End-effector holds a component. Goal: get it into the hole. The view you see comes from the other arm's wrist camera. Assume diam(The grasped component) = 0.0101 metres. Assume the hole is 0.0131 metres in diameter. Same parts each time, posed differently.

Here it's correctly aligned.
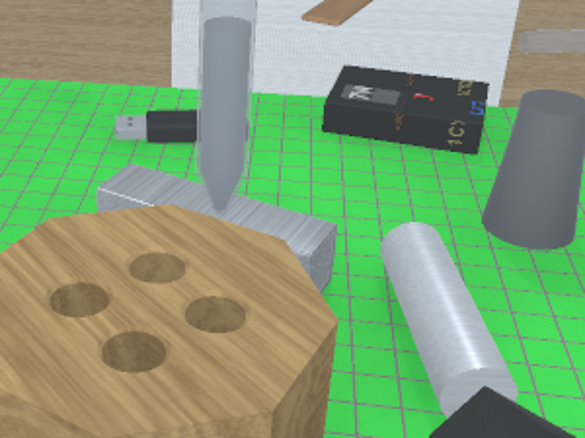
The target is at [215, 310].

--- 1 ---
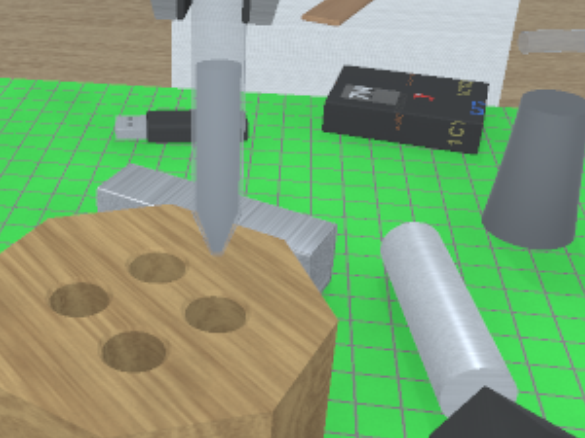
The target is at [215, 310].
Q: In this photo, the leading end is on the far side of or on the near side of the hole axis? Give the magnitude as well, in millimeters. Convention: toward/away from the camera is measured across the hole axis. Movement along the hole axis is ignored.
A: 1.6 mm to the near side
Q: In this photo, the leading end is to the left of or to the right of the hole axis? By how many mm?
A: 0.3 mm left
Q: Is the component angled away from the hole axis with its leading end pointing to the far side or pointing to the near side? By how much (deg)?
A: 9° to the near side
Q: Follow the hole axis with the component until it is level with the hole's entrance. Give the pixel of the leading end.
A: [214, 315]
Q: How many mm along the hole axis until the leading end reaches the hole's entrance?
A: 15.8 mm

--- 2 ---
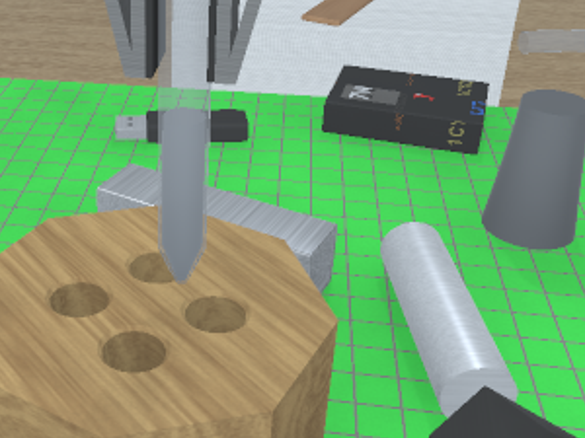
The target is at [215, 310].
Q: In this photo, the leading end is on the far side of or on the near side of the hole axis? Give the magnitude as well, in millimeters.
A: 4.3 mm to the far side
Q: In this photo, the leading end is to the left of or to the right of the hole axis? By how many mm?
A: 7.6 mm left
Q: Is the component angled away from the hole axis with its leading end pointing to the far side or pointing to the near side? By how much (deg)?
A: 0°
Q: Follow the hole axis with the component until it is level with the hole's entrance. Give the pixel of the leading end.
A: [180, 297]
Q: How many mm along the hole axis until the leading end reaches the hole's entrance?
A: 4.4 mm

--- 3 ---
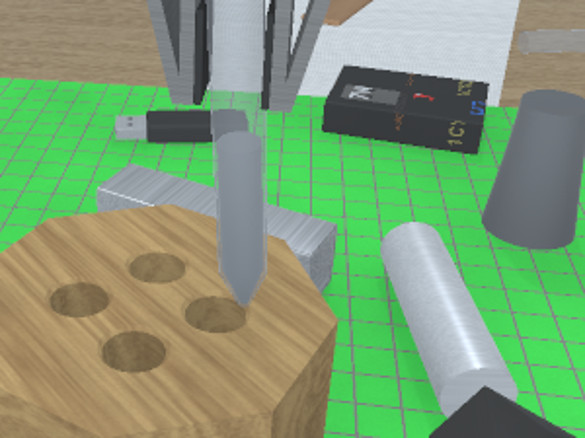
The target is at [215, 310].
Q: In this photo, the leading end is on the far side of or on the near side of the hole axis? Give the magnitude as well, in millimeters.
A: 0.0 mm
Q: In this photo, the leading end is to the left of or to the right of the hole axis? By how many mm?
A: 5.9 mm right
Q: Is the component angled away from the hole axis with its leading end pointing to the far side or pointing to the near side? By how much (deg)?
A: 3° to the far side
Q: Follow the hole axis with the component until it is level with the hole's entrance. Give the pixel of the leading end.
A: [243, 312]
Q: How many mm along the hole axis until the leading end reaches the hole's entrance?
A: 2.5 mm

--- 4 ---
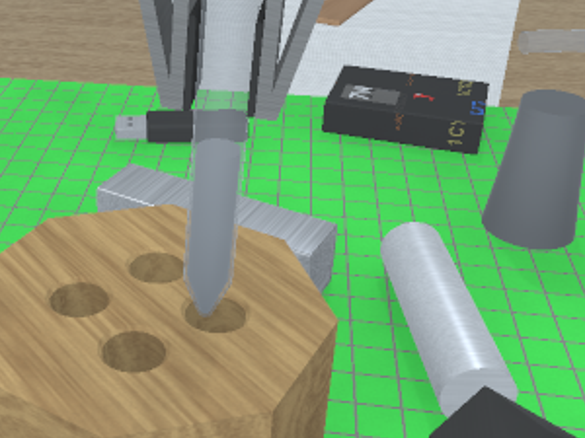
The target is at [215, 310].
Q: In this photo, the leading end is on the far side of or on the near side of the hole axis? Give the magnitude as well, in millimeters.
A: 2.6 mm to the near side
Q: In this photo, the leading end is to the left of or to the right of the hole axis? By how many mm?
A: 2.3 mm left
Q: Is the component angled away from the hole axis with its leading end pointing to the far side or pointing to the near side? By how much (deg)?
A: 0°
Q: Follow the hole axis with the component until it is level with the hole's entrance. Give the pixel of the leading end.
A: [204, 317]
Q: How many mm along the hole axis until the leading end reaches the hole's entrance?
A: 1.2 mm

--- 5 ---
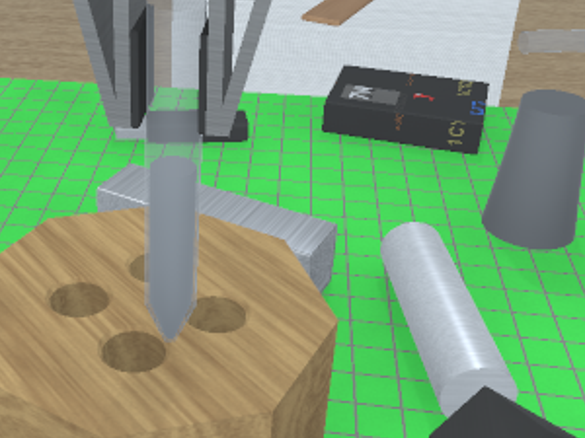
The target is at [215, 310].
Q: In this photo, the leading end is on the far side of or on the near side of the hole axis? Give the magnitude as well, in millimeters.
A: 12.2 mm to the near side
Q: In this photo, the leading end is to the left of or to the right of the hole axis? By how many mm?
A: 9.4 mm left
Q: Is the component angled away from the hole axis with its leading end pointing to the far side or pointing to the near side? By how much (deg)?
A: 1° to the near side
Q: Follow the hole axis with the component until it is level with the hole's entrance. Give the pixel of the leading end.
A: [169, 345]
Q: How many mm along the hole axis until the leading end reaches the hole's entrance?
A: 1.9 mm

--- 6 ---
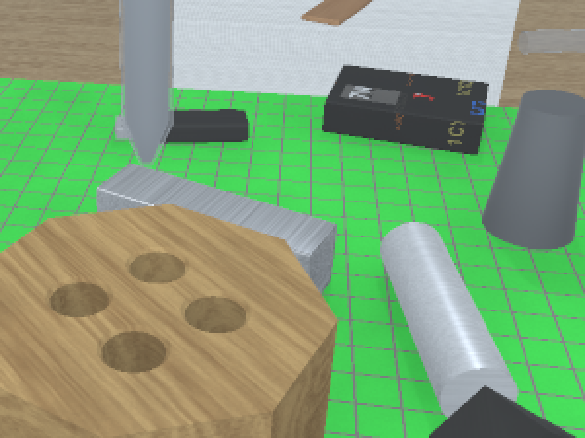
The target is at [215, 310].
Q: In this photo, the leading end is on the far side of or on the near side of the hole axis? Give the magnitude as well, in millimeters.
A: 4.4 mm to the far side
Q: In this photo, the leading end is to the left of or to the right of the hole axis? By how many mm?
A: 14.8 mm left
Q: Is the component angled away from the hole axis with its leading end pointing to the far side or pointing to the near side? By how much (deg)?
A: 0°
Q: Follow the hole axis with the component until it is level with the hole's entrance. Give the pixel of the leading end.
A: [147, 296]
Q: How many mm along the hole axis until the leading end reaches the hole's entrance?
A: 33.2 mm

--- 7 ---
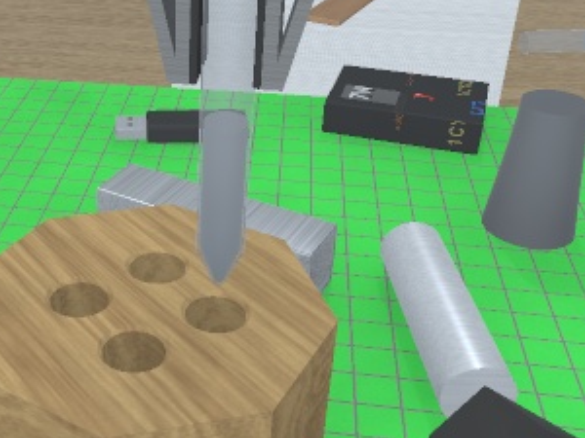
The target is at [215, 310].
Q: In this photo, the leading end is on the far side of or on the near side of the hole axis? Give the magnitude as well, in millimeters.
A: 3.7 mm to the far side
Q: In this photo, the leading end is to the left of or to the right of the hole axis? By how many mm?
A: 0.4 mm right
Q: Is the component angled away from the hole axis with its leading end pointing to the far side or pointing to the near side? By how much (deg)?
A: 4° to the far side
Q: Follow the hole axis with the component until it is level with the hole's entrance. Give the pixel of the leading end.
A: [217, 300]
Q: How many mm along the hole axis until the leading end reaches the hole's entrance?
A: 5.0 mm
